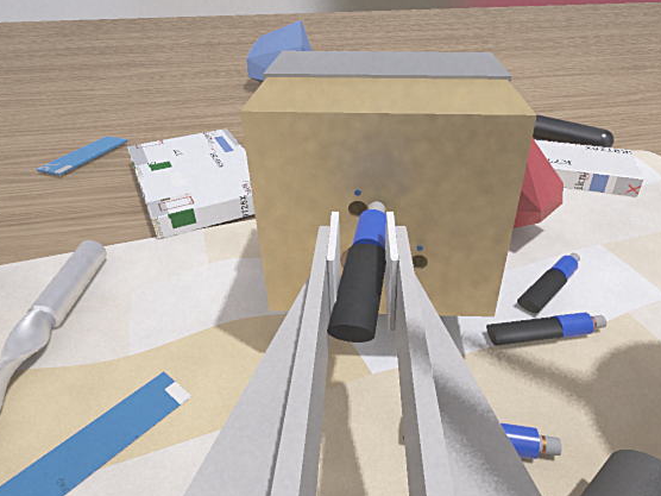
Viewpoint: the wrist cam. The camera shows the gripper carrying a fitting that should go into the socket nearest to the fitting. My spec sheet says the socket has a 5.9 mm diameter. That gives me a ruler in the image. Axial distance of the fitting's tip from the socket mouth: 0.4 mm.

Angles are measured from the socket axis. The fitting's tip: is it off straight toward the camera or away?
Toward, by 4°.

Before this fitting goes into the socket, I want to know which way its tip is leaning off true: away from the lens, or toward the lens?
Toward the lens

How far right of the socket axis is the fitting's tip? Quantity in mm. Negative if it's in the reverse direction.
6

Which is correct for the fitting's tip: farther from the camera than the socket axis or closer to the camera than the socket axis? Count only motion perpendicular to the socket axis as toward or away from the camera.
Closer

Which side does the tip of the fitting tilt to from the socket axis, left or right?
Right

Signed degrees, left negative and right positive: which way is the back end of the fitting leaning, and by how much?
-6°
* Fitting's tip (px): (376, 208)
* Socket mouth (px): (357, 209)
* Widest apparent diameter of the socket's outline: 20 px
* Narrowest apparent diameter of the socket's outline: 17 px
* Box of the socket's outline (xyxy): [348, 200, 367, 217]
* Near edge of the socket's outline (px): (358, 200)
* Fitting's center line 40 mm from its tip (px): (356, 307)
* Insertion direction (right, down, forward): [0.04, -0.54, 0.84]
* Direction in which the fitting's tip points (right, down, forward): [0.14, -0.59, 0.80]
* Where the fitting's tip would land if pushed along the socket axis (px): (377, 207)
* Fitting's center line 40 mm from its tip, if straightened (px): (374, 300)
